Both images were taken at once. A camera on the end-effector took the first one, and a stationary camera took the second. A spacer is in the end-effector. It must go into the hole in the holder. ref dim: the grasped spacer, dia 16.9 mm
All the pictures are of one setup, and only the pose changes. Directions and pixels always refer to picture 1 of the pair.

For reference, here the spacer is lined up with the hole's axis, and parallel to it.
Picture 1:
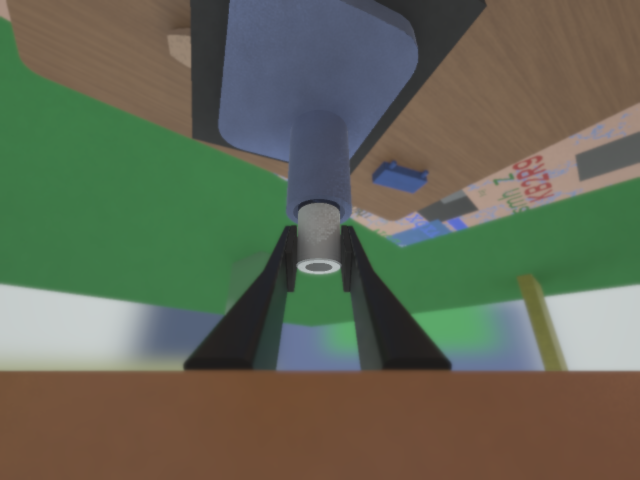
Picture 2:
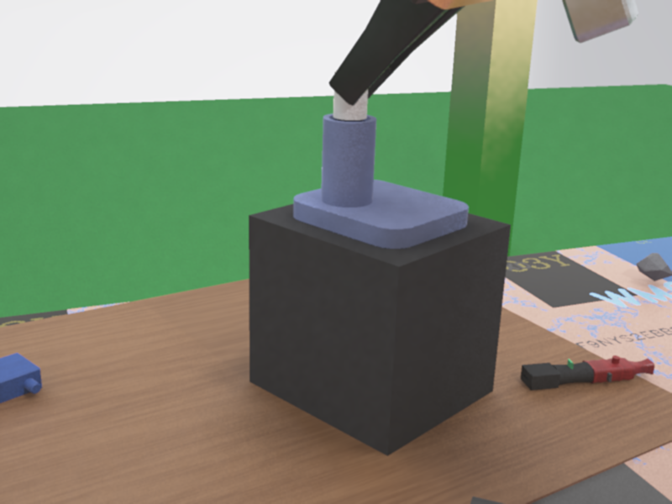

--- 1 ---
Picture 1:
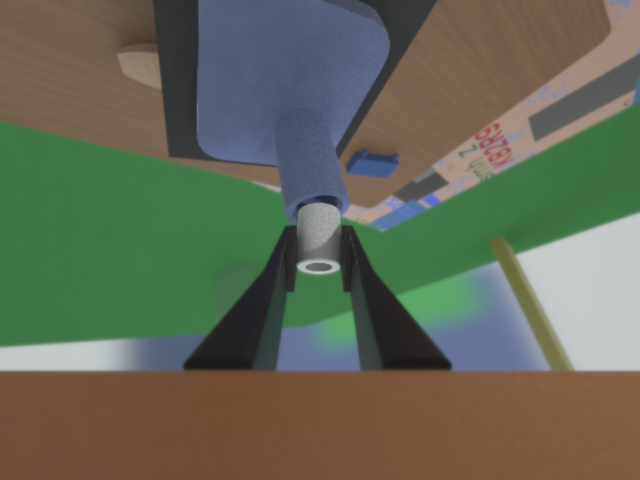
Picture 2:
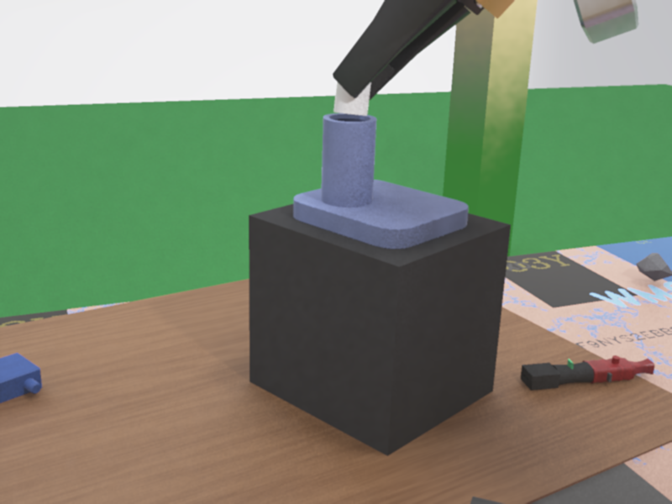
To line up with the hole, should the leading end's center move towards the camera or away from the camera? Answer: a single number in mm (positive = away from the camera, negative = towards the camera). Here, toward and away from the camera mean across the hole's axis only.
0.2
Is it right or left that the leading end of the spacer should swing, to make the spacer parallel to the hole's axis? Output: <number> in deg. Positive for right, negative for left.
-11
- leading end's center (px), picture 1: (319, 214)

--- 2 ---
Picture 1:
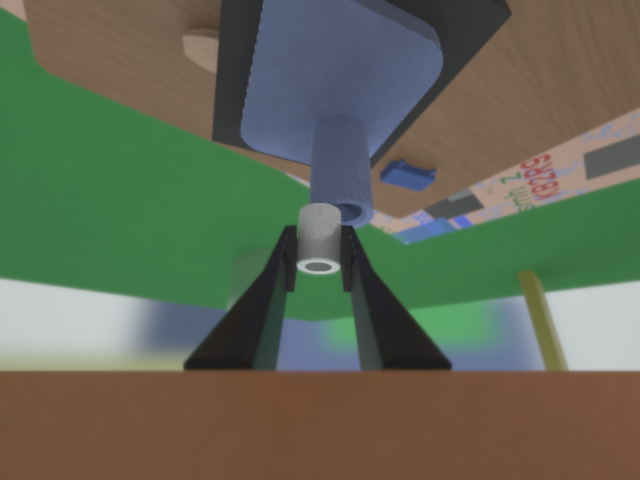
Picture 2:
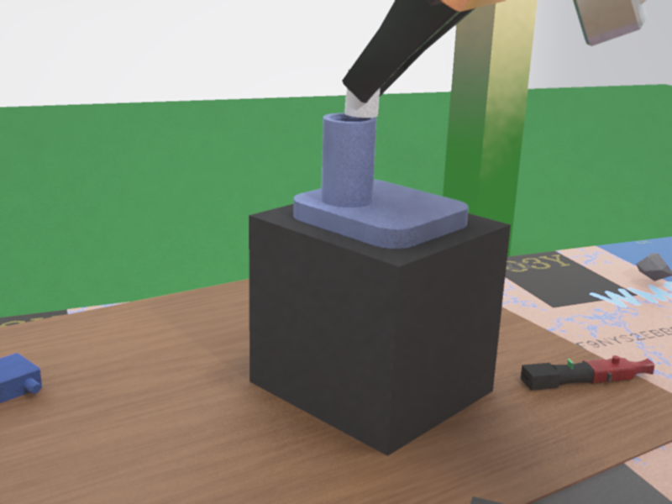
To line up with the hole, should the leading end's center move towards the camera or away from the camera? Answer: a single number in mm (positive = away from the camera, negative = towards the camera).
3.2
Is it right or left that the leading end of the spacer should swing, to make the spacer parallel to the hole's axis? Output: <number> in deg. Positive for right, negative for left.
-2
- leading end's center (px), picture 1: (320, 214)

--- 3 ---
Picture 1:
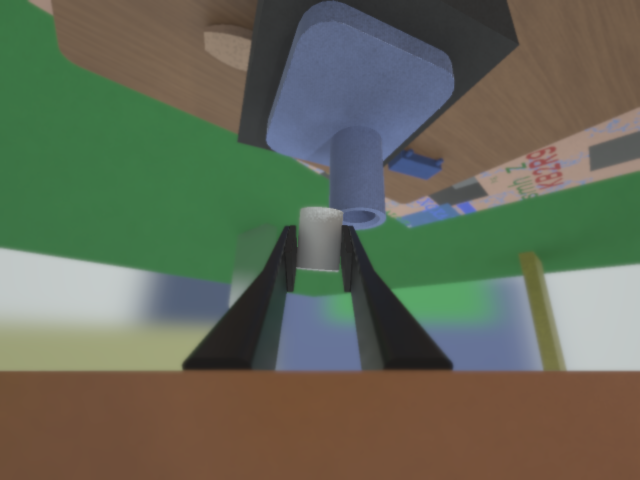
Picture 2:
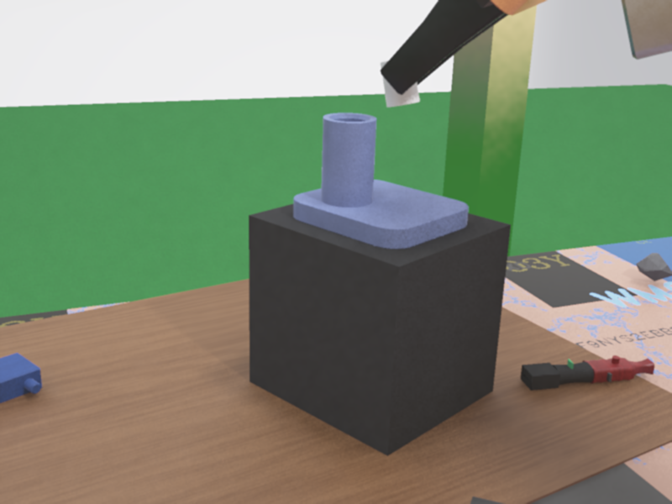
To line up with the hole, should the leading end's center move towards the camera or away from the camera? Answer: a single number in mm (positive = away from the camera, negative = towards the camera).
23.8
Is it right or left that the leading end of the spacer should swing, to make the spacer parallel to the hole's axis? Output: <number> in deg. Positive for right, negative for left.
-4
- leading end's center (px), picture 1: (321, 211)

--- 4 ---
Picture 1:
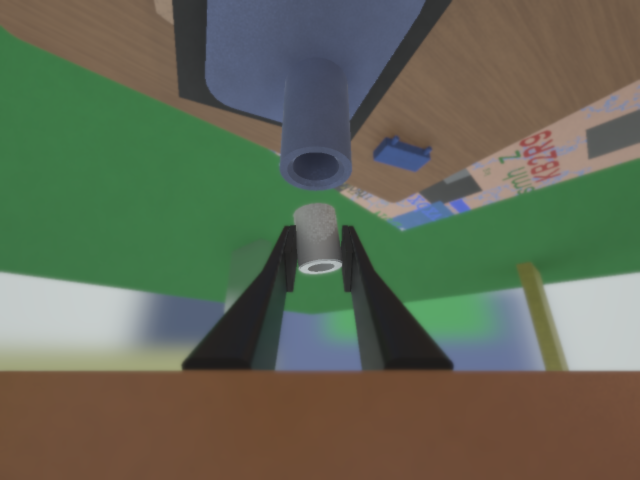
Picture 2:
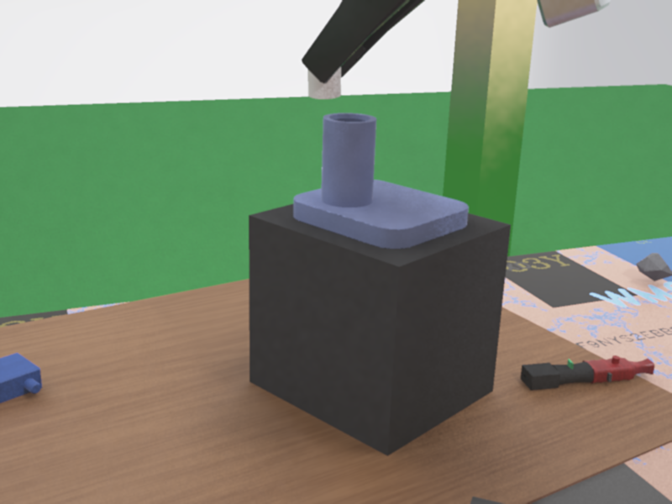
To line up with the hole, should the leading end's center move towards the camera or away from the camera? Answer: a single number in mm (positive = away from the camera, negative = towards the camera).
-14.3
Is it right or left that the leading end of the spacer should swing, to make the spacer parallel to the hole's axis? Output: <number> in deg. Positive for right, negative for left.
7
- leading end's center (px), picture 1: (314, 213)

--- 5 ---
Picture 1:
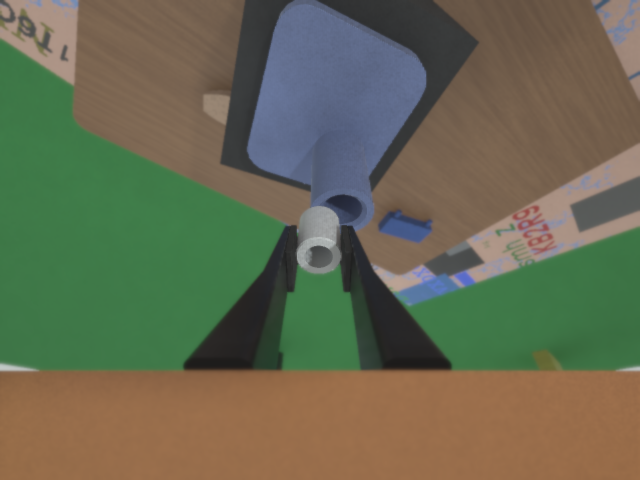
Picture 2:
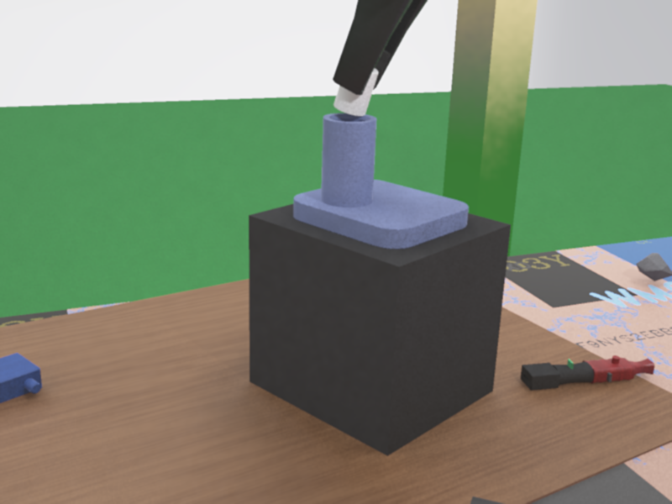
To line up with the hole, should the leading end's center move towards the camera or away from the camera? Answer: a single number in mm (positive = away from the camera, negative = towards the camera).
-3.4
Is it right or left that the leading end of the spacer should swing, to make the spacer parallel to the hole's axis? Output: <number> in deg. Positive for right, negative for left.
1
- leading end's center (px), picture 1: (319, 223)
